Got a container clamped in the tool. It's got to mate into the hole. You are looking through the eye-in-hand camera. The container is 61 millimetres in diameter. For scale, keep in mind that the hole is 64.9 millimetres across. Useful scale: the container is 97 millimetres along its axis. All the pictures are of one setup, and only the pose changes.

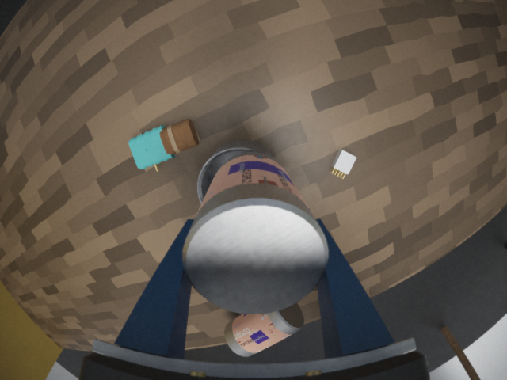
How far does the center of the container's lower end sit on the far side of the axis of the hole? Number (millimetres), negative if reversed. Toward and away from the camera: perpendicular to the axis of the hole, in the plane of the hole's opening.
-4.2
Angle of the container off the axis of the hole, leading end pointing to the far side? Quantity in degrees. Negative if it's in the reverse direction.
1
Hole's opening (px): (239, 190)
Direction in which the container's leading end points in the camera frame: [-0.02, -0.32, 0.95]
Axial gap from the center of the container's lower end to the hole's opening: 7.5 mm

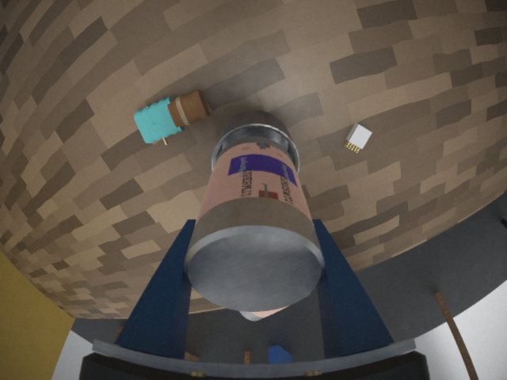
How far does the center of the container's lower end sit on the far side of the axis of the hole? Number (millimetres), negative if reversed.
0.6
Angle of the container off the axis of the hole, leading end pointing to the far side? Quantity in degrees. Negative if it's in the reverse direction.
0
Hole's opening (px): (255, 166)
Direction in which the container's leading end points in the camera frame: [0.01, -0.52, 0.86]
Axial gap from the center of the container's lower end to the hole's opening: 9.8 mm

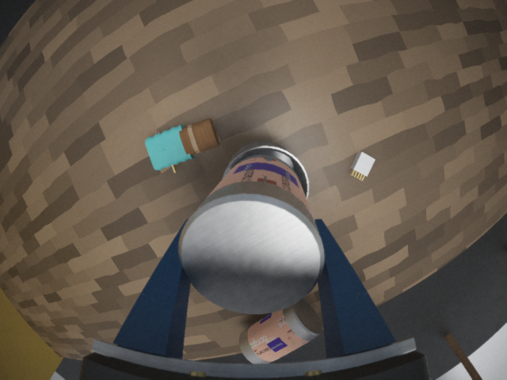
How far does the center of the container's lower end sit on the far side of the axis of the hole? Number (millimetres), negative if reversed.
0.3
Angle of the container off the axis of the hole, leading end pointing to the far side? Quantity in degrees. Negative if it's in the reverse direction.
1
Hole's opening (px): (265, 190)
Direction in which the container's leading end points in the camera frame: [0.10, -0.28, 0.95]
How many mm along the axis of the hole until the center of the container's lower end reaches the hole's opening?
Can't tell exactly at this size: about 0 to 11 mm. A closer look would help.

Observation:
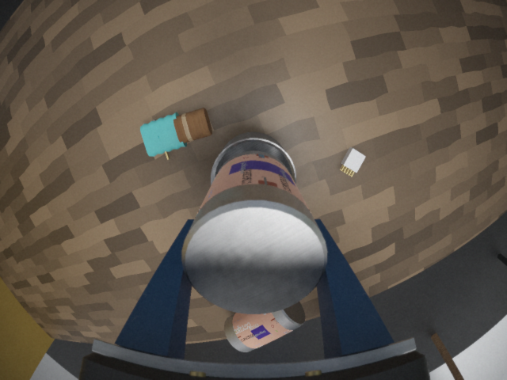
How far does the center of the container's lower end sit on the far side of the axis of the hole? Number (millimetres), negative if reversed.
2.7
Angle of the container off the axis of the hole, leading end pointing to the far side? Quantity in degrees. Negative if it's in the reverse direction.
0
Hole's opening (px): (253, 181)
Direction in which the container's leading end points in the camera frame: [0.00, -0.33, 0.94]
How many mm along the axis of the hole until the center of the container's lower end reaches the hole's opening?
Can't tell exactly at this size: about 0 to 19 mm. A closer look would help.

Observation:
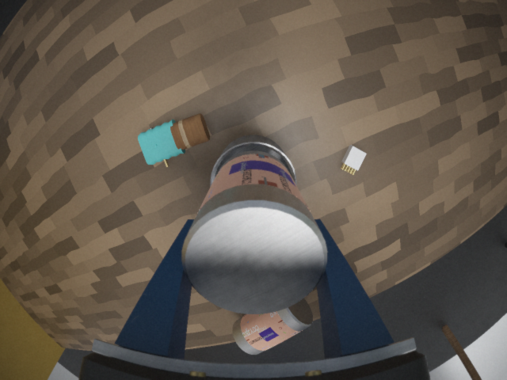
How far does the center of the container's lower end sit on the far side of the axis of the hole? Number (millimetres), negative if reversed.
0.0
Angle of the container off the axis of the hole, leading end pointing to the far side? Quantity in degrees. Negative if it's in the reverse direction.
0
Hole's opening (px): (253, 185)
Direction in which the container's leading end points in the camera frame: [0.00, -0.33, 0.94]
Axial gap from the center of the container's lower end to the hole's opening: 7.9 mm

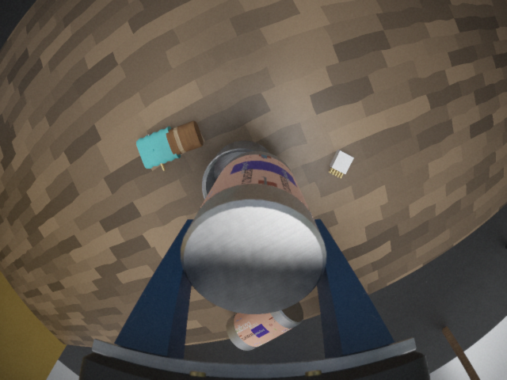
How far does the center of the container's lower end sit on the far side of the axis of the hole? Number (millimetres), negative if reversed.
-7.8
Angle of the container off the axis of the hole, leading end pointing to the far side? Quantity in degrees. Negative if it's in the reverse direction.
0
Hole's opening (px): (241, 188)
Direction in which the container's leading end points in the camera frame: [0.03, -0.33, 0.94]
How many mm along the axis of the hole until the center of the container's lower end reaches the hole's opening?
Can't tell exactly at this size: about 7 to 28 mm. A closer look would help.

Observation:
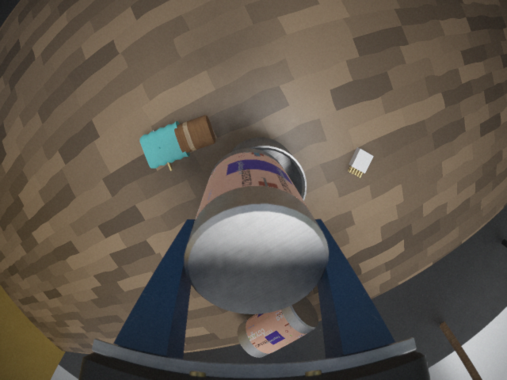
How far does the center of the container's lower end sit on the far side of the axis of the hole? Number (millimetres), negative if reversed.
-5.1
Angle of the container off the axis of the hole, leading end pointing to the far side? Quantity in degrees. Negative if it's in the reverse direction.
-1
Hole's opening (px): (262, 190)
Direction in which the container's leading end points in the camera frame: [-0.06, -0.36, 0.93]
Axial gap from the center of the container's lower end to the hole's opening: 1.5 mm

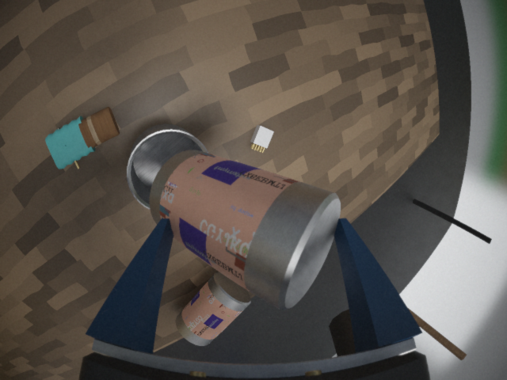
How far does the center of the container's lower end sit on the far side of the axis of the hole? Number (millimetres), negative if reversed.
6.7
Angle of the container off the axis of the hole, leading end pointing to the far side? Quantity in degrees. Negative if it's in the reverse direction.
-11
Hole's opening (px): (170, 173)
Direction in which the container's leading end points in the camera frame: [-0.79, -0.29, 0.54]
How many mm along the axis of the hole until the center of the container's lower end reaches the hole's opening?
Can't tell exactly at this size: about 19 to 39 mm. A closer look would help.
